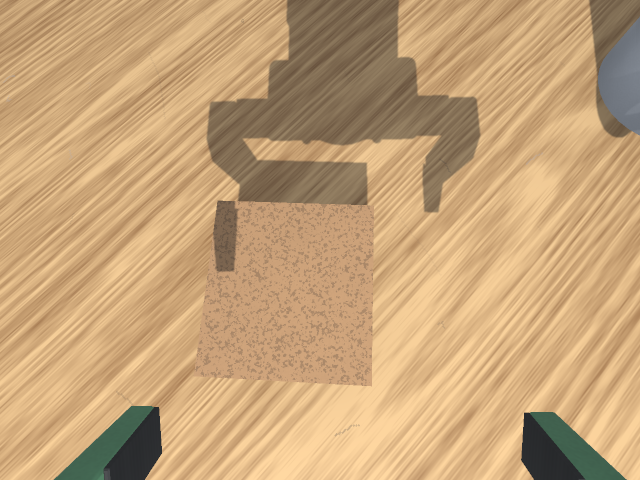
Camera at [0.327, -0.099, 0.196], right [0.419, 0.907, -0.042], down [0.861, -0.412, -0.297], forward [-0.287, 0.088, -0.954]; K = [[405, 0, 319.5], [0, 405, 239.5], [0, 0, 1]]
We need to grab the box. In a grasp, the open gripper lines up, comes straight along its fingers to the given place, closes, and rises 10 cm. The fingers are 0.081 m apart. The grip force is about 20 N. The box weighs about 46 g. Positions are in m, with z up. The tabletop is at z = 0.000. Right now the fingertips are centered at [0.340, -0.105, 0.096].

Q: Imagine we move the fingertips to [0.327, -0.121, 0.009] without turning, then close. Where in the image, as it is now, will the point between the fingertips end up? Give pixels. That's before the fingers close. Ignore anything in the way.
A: [291, 388]

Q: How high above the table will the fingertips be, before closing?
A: 0.009 m

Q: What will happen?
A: A finger catches its edge, and pushes it aside.

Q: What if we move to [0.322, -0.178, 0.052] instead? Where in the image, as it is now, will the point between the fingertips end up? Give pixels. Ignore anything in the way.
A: [111, 459]

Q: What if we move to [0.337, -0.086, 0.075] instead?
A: [395, 380]
